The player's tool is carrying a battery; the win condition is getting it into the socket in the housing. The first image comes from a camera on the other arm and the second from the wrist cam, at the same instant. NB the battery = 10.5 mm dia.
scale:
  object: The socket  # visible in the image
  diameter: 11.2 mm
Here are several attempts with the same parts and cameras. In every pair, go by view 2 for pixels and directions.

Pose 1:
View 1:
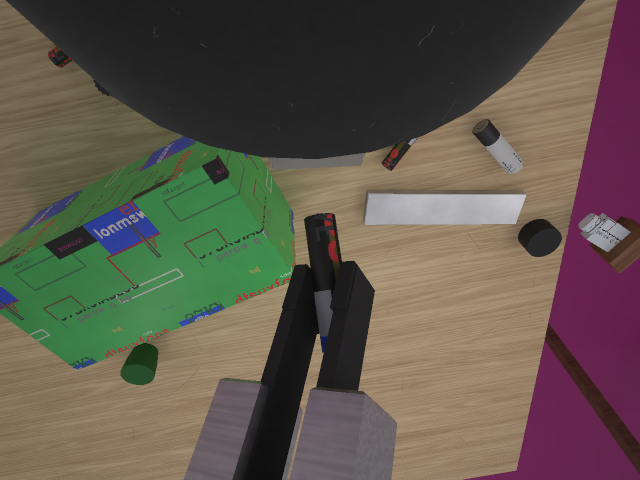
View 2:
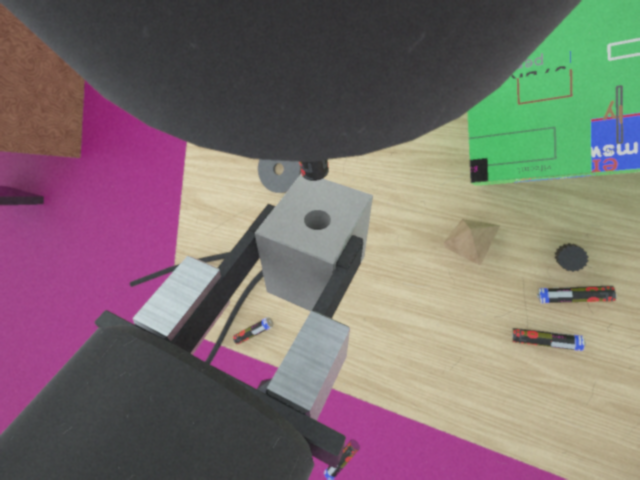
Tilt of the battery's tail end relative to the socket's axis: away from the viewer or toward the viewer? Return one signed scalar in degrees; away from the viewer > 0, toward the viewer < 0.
0
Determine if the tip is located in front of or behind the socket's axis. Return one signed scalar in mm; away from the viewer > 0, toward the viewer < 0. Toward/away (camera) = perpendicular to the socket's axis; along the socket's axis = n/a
3.6
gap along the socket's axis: 22.7 mm

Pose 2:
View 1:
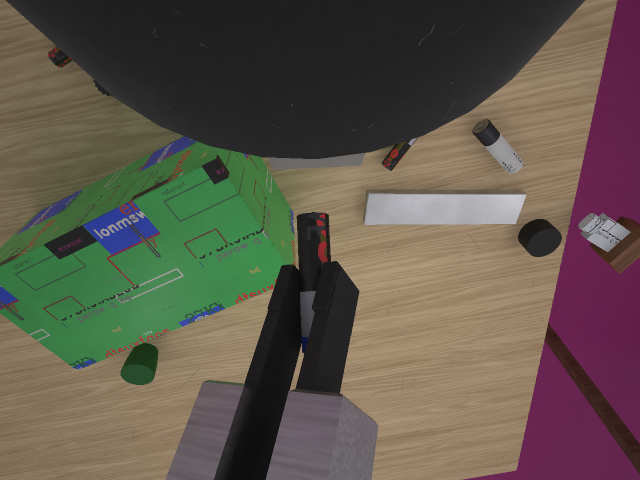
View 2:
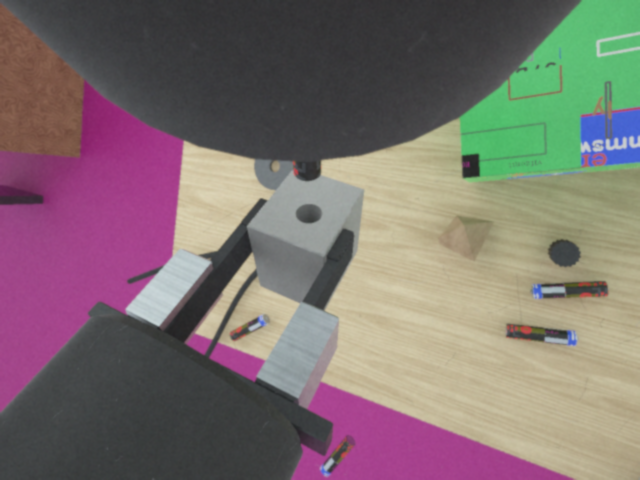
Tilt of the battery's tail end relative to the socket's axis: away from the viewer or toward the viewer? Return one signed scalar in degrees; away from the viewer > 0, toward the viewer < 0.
0
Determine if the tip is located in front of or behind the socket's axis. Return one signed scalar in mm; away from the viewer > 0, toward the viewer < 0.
0.0
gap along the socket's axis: 22.5 mm

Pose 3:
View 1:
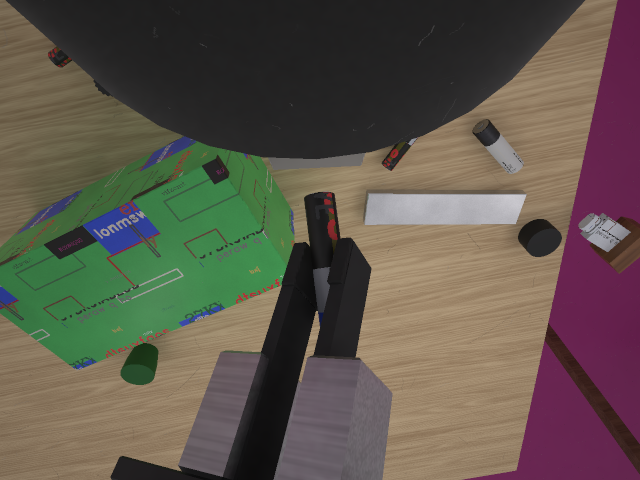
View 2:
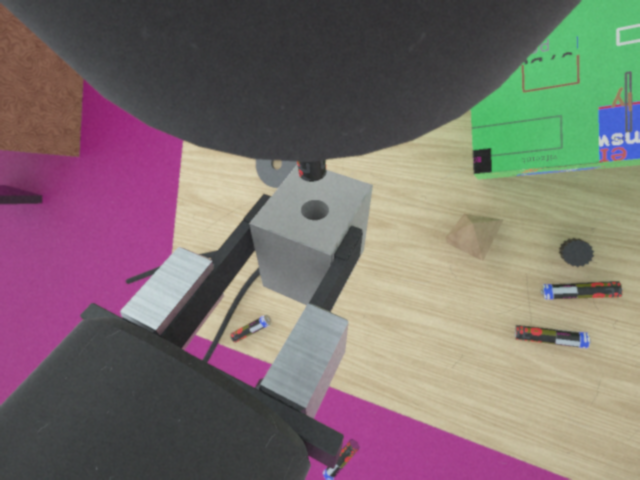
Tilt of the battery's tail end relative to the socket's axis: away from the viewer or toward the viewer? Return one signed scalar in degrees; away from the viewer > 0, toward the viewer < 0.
2
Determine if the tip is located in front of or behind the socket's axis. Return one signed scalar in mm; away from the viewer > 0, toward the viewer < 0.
4.2
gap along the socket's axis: 15.4 mm

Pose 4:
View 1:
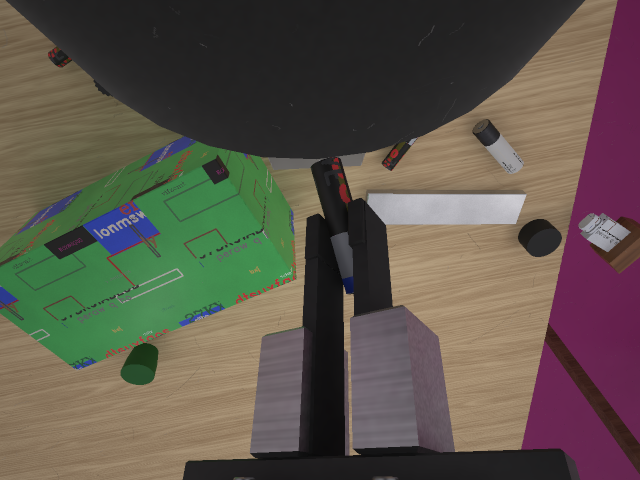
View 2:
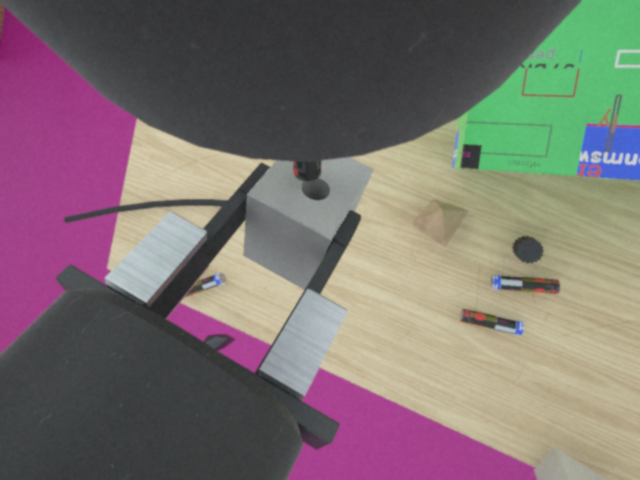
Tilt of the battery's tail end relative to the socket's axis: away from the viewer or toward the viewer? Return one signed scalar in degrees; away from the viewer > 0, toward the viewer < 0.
4
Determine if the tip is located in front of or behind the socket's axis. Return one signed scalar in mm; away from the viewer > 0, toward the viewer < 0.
2.2
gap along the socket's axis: 5.0 mm
